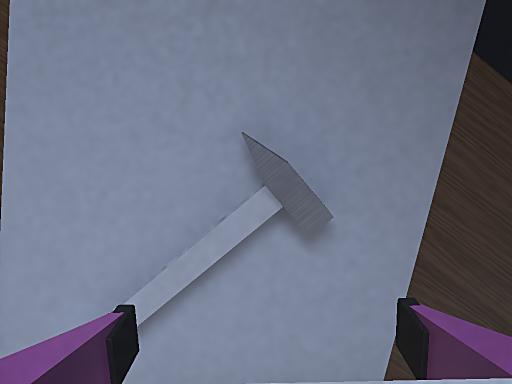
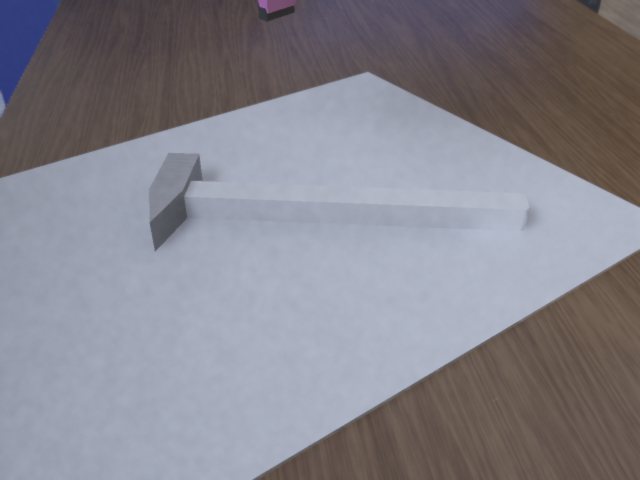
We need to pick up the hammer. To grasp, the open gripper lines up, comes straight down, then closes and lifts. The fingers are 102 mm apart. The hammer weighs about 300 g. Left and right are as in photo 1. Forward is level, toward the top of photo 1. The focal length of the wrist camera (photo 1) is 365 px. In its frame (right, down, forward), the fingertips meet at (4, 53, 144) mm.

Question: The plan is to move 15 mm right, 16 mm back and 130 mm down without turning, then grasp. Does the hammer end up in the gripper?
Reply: No

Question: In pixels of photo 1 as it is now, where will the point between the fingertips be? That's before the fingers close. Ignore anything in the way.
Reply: (282, 250)

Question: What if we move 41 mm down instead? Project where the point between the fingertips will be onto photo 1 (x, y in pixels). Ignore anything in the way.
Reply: (264, 280)

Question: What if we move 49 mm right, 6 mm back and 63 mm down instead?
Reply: (350, 274)

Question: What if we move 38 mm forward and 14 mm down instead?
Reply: (265, 222)

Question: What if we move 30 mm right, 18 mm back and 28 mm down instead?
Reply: (328, 328)

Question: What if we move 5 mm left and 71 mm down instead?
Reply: (255, 259)

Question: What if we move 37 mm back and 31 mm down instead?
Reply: (264, 360)
